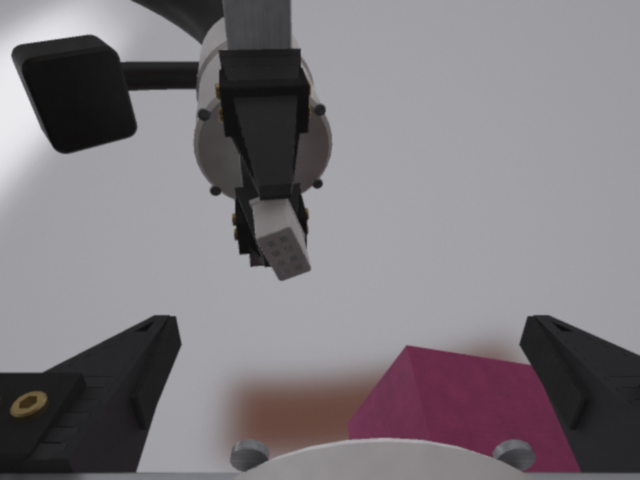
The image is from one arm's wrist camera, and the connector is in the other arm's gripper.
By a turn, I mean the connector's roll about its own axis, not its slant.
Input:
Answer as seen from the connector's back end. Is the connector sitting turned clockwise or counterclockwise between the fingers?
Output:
clockwise
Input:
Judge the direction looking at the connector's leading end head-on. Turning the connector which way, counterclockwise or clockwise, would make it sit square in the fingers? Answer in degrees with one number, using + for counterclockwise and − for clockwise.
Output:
-19
